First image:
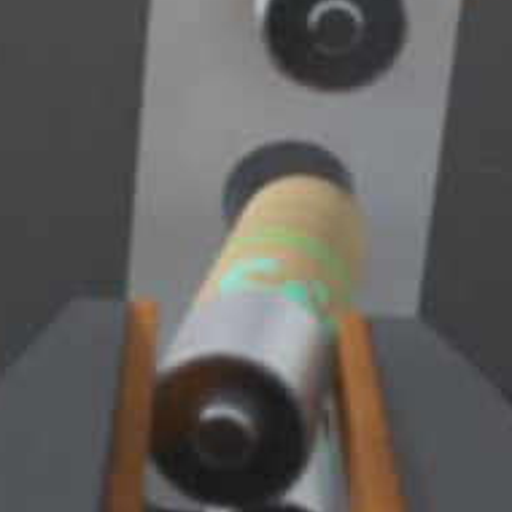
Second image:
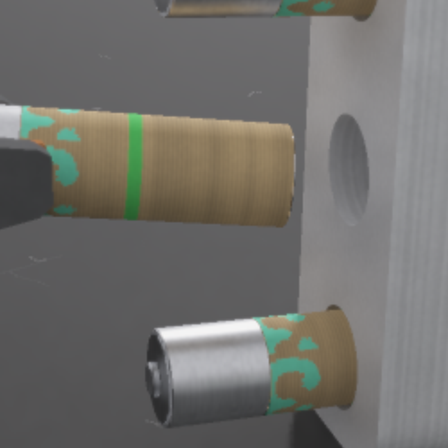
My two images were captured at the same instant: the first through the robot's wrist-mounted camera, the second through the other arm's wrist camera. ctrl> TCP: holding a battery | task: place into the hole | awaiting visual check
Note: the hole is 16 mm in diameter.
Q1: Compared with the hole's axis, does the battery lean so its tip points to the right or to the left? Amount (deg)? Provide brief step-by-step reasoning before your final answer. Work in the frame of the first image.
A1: Tip at (304, 236)
50 mm back along its center line: (225, 432)
If it were straight, that would be at (338, 482)
The difference has a component of 105.2 px to the left
At about 12.41 px/mm, that's 105.2 / 12.41 = 8.5 mm
Its rear end leans asin(8.5 / 50) = 10° that way, so its tip points to the right
=> right, 10 degrees

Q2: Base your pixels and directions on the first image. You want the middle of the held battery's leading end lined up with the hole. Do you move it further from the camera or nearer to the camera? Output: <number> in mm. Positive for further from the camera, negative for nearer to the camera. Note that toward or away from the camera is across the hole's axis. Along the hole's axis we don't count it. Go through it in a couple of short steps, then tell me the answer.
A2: The first image: tip at (304, 236), hole at (289, 204)
The second image: tip at (287, 176), hole at (348, 169)
Let g be the gap along the axis, d the offset away from the first image's camera, and s the offset to the right in the first image
s ≈ 1.2 mm
In the first image it looks 3.8 mm out along the axis: 0.38 g + 0.93 d - 0.01 s = 3.8
In the second image it looks 8.5 mm out along the axis: 0.94 g + 0.04 d - 0.35 s = 8.5
Solving: g = 9.5 mm, d = 0.2 mm
=> -0.2

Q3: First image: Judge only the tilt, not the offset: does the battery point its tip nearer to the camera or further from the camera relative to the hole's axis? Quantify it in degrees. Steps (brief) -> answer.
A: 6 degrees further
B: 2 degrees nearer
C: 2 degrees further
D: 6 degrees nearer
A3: Tip at (304, 236)
50 mm back along its center line: (225, 432)
If it were straight, that would be at (338, 482)
The difference has a component of 55.6 px nearer to the camera
At about 10.97 px/mm, that's 55.6 / 10.97 = 5.1 mm
Its rear end leans asin(5.1 / 50) = 6° that way, so its tip points further from the camera
=> A

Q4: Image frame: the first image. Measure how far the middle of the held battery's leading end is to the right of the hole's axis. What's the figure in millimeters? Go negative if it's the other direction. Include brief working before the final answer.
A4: Tip at (304, 236), hole at (289, 204)
Gap along the axis ≈ 9.5 mm
Pushed straight in, it lands at (299, 205)
Its miss has a component of 9.8 px to the right
Scale that way ≈ 8.52 px/mm
Offset = 9.8 / 8.52 = 1.2 mm
=> +1.2

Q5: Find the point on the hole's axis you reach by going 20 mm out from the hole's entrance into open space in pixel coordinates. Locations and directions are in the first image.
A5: (298, 275)

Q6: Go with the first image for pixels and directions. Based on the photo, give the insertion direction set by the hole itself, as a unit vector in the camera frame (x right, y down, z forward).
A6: [0.05, -0.29, 0.96]

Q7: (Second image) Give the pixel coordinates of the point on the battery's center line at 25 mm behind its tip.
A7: (102, 165)

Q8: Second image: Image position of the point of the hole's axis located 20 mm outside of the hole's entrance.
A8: (211, 178)

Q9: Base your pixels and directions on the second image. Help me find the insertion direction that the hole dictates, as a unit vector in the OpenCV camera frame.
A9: [0.90, -0.09, 0.42]

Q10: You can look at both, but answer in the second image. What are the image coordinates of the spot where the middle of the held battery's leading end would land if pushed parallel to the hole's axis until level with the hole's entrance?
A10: (351, 172)

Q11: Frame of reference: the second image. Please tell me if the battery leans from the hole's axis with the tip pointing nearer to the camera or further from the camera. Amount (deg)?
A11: nearer, 9 degrees
